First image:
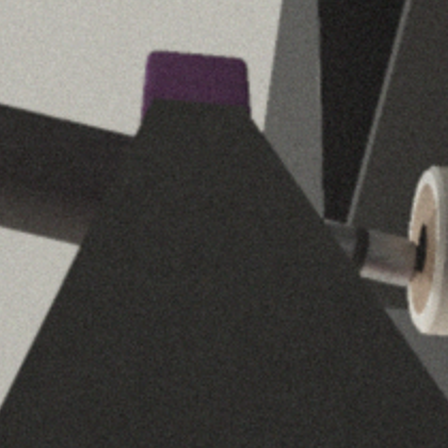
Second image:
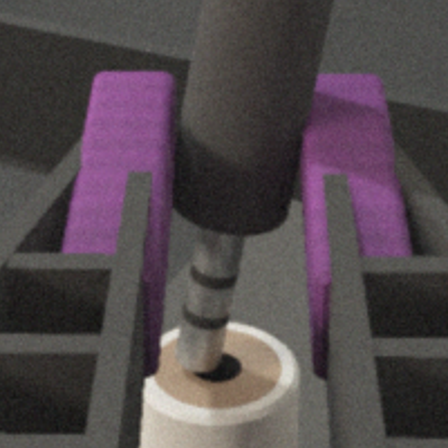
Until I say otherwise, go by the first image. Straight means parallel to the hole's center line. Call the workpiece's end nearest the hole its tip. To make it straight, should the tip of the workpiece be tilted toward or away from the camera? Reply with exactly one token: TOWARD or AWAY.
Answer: TOWARD

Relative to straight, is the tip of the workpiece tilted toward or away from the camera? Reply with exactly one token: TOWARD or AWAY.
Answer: AWAY

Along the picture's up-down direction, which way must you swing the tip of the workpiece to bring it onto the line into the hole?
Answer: Upward

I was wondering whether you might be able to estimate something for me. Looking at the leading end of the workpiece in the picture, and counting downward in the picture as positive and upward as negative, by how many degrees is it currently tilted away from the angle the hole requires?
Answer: +8°

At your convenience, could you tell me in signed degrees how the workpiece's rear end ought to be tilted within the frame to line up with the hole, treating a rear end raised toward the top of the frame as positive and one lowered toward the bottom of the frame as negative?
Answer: -8°

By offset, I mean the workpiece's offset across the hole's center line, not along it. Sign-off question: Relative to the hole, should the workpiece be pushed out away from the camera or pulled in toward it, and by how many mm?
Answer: In toward the camera, 0.8 mm

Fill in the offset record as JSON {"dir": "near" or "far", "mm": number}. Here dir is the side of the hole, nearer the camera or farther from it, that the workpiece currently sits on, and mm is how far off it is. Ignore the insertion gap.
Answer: {"dir": "far", "mm": 0.8}

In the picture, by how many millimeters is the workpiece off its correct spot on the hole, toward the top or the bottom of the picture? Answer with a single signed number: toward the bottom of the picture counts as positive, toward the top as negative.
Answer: +1.3 mm
